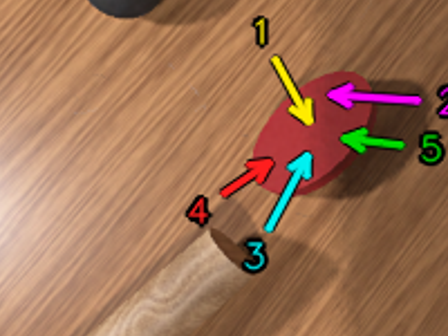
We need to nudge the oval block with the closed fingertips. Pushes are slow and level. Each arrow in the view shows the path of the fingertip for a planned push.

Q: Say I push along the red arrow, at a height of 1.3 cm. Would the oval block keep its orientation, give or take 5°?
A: Yes.
